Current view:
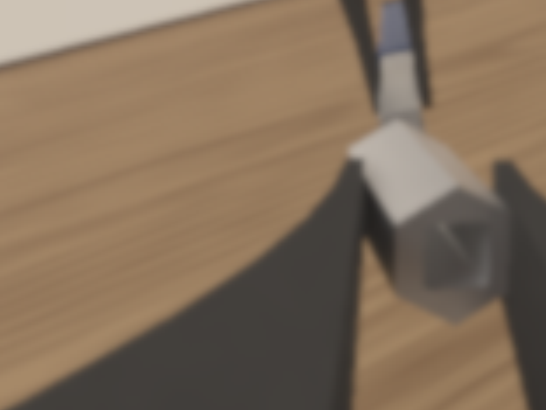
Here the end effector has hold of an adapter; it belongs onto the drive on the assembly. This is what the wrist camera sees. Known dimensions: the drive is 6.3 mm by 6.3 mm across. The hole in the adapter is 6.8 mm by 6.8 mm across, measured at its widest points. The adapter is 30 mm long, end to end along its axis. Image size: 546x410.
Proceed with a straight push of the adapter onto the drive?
No. Tilt the adapter's back end 11.5° left, pivoting on its leading end. Twist it 11.2° counterclockwise, as seen from its back end. Shift the adapter 1.2 mm right and 0.9 mm up in the image. Then push it straight on.
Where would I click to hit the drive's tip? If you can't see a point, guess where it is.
(403, 133)
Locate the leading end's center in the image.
(395, 174)
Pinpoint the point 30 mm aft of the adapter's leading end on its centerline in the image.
(456, 255)
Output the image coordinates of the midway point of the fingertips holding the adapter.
(427, 207)
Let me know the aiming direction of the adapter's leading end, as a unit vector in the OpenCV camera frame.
[-0.21, -0.11, 0.97]
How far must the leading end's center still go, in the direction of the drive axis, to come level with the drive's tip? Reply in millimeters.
Can't tell exactly when looking along the axis: probably 8 to 24 mm. A look from the side would help.
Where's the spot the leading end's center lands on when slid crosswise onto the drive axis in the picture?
(405, 167)
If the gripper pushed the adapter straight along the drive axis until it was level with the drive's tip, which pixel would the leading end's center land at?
(395, 138)
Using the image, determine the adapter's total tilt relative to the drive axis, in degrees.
11.5°
